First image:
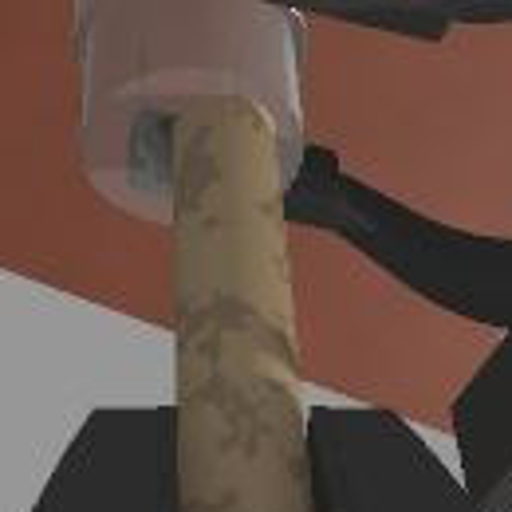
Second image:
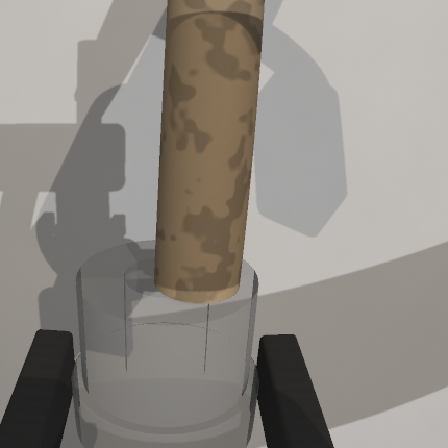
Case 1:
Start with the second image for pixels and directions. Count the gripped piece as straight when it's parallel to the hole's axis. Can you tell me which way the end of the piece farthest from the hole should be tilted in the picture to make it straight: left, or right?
Left

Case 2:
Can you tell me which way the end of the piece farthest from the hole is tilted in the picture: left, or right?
Right

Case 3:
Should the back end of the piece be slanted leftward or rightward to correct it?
It should be slanted leftward.

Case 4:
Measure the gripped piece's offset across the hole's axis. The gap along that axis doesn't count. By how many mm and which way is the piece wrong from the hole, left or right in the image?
3.5 mm right

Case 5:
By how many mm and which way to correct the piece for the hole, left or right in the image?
3.5 mm left

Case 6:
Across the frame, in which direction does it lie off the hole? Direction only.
right

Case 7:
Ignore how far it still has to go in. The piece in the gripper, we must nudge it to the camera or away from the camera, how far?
Away from the camera, 2.0 mm.

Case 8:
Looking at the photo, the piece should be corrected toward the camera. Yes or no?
No
